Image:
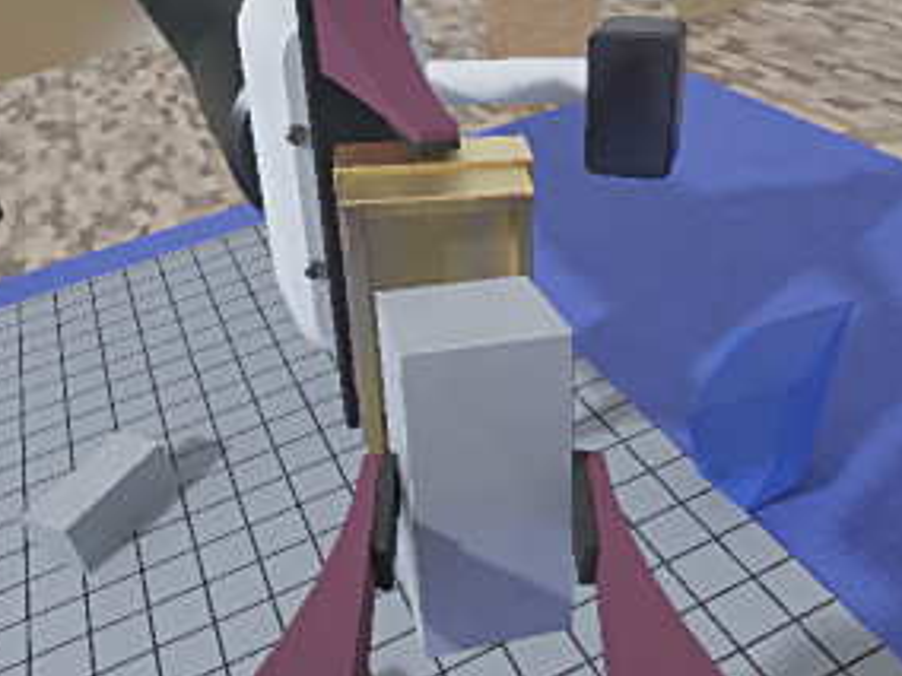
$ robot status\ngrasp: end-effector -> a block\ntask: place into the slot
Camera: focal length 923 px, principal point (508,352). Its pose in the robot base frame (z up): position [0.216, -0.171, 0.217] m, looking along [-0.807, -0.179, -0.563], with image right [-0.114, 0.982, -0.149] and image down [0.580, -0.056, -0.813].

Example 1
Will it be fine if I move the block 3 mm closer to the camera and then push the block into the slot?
Not yet. That move goes the wrong way. Tilt the block's back end 8° left and 7° farther from the camera, pivoting on its leading end. Move the block 3 mm farther from the camera. Then guide it straight in.
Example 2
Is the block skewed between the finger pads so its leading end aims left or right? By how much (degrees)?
Left, 13°
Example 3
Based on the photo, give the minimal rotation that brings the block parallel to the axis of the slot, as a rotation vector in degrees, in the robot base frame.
[-1, 6, -8]
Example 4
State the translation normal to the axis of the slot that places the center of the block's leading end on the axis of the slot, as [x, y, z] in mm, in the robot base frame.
[0.2, -0.4, -2.5]
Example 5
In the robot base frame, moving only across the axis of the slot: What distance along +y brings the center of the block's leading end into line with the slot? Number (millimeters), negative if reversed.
0
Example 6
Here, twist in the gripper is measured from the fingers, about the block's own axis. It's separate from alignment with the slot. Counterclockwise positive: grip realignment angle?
-2°
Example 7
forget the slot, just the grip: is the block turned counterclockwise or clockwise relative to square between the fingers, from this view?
counterclockwise
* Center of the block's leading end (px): (460,428)
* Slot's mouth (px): (446,344)
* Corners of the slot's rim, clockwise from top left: (361,218), (517,209), (516,450), (384,462)
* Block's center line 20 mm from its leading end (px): (491,499)
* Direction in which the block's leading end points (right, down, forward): [-0.25, -0.39, 0.88]
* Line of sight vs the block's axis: 31°
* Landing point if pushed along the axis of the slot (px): (445,332)
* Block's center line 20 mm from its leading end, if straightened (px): (473,518)
